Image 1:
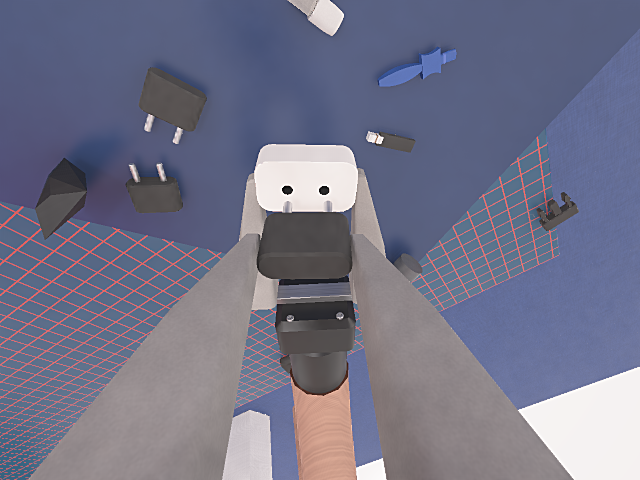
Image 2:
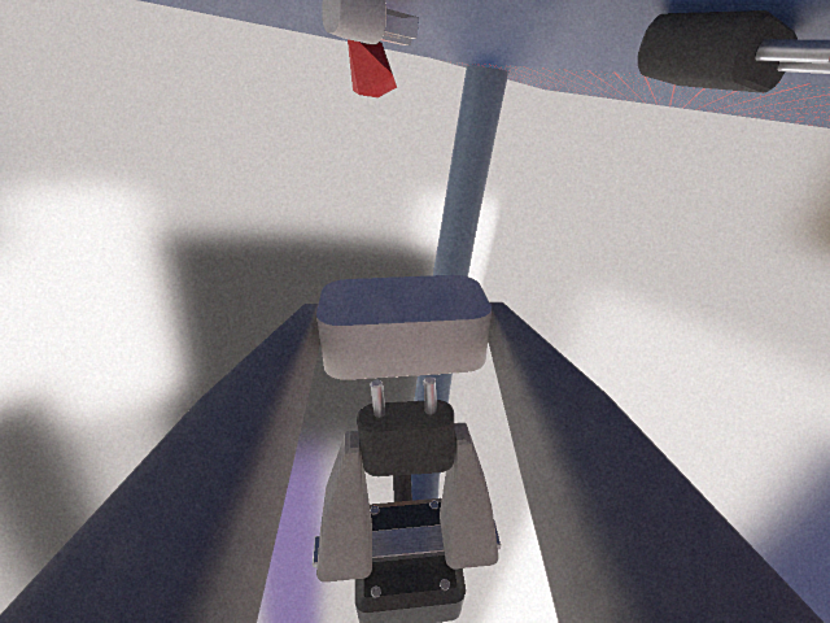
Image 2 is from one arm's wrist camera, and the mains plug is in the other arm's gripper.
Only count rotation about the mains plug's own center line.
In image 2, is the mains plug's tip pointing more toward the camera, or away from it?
toward
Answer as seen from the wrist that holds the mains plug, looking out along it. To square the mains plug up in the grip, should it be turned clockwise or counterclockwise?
clockwise
